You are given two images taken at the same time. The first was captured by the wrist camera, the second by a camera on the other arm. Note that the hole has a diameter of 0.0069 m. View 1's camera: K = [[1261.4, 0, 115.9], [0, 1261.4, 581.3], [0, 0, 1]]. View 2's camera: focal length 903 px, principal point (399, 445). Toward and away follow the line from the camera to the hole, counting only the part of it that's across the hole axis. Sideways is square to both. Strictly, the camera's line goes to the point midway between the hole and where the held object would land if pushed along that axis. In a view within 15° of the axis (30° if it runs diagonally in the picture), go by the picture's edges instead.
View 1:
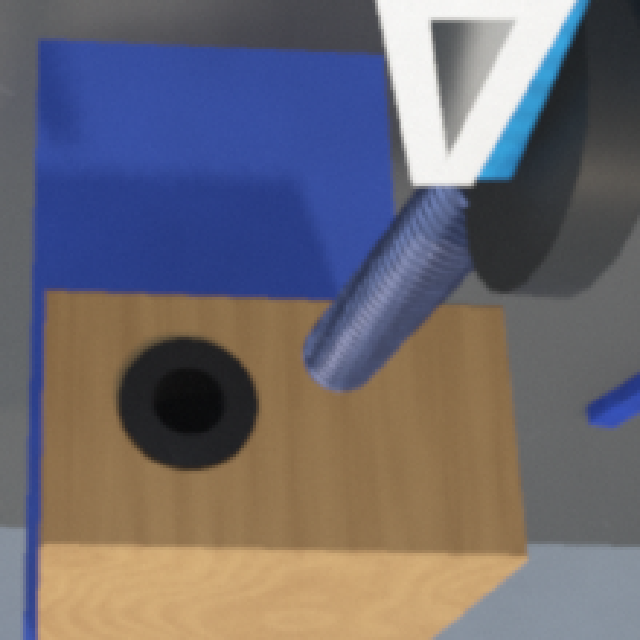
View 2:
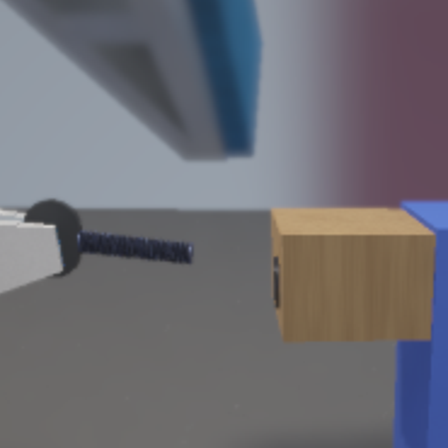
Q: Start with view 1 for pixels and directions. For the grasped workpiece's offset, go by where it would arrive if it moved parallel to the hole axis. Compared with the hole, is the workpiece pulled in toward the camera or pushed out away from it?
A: Pulled in
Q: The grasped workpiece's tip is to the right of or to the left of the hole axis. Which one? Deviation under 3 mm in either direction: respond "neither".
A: Right
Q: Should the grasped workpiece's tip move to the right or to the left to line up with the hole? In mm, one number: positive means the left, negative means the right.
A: +10
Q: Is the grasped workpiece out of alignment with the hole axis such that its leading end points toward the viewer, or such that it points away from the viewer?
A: Away
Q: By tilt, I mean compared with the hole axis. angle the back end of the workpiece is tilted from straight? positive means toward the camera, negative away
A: +4°
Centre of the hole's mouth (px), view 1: (189, 401)
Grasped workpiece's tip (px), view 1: (338, 356)
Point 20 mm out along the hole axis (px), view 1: (219, 291)
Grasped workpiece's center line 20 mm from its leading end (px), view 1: (439, 237)
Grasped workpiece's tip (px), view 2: (192, 254)
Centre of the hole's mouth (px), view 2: (274, 282)
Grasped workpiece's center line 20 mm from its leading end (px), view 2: (112, 245)
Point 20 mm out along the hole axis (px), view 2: (194, 283)
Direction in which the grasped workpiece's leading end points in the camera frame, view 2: [0.99, 0.08, 0.15]
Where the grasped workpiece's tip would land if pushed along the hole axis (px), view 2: (272, 254)
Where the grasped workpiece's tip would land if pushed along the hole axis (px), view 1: (286, 459)
